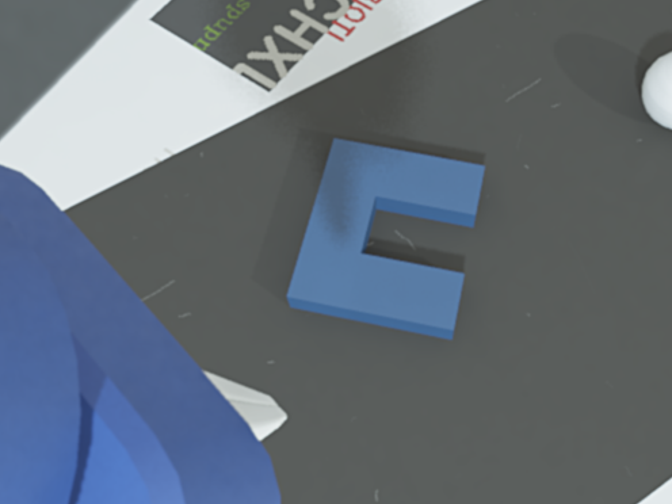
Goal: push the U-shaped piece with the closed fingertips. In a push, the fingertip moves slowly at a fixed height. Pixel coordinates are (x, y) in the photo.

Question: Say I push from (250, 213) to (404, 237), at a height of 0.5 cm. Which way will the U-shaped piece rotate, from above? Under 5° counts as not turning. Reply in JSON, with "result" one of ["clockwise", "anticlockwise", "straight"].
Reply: {"result": "straight"}
